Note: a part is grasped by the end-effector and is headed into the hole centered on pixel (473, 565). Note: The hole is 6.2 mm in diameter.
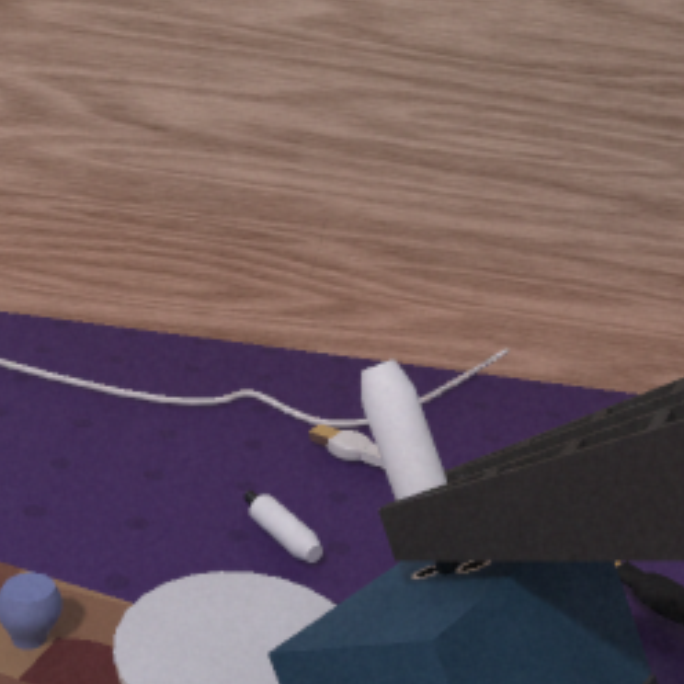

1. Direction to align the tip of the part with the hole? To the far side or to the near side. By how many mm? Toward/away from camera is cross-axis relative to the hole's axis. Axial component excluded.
Can't tell exactly from this view: probably between 2.0 mm to the near side and 9.0 mm to the far side. I'd look again from closer, or from another side.
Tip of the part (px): [449, 571]
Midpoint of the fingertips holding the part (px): [405, 520]
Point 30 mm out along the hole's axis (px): [430, 441]
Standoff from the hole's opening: 0.8 mm
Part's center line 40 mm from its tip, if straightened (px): [391, 404]
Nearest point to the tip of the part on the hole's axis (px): [472, 562]
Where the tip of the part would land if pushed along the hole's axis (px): [451, 574]
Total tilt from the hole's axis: 0.0°
